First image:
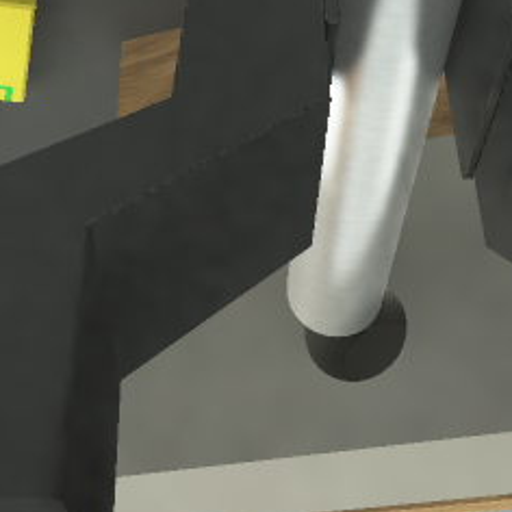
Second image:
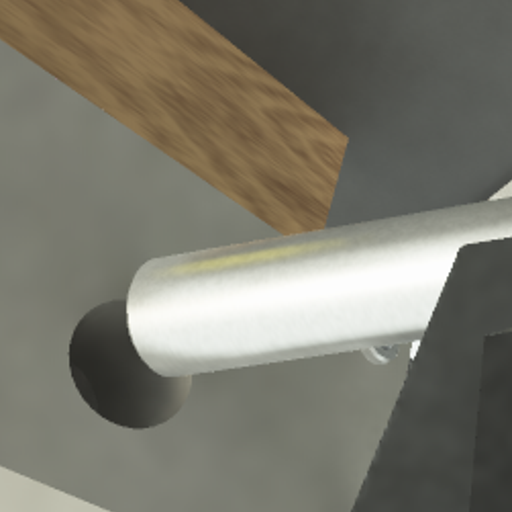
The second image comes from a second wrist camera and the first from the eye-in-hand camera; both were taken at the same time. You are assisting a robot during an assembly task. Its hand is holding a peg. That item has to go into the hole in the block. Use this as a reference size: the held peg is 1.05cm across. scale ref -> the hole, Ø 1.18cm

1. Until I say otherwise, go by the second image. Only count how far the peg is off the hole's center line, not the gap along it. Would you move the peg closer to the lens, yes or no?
Yes
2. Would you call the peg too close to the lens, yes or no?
No
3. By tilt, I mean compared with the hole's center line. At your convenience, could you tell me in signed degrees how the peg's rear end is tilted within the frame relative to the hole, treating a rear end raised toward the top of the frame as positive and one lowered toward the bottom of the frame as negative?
-15.6°
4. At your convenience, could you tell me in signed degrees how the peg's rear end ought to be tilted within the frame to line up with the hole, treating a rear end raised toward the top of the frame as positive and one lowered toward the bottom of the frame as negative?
+15.6°
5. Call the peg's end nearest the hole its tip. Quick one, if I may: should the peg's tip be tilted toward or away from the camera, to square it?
Away
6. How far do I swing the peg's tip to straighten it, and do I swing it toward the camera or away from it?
15.2°, away from the camera
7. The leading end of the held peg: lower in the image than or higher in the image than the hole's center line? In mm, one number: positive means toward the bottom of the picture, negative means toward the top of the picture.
-2
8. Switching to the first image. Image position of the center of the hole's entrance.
(354, 328)
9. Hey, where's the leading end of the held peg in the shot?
(334, 293)
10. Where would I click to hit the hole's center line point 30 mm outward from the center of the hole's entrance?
(263, 214)
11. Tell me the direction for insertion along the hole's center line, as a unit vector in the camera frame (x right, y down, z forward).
[0.37, 0.57, 0.74]
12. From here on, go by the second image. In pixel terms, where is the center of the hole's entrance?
(133, 363)
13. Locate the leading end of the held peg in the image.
(160, 318)
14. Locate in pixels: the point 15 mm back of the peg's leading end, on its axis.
(318, 293)
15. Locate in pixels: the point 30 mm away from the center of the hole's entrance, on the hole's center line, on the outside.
(374, 246)
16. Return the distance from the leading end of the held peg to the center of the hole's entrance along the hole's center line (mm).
4 mm
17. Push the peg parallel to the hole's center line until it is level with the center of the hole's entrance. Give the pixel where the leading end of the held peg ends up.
(133, 332)
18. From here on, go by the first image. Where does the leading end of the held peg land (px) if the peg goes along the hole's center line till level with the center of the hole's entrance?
(344, 306)
